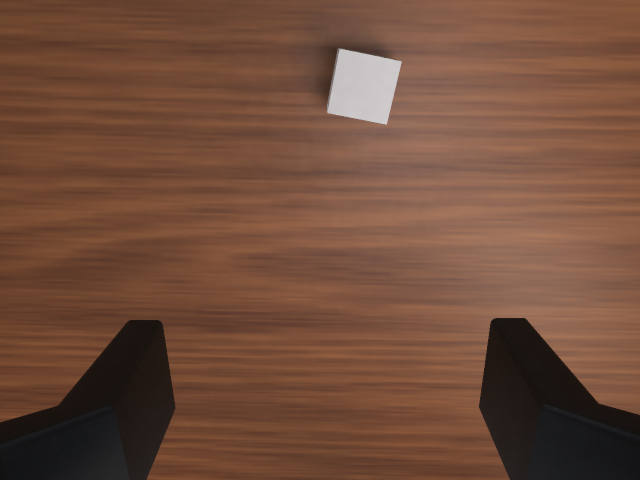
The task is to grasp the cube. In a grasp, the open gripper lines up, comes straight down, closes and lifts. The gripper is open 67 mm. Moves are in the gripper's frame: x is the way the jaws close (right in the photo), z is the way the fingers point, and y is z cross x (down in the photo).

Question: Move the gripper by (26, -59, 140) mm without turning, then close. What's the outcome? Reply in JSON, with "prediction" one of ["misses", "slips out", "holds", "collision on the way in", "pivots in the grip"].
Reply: {"prediction": "holds"}
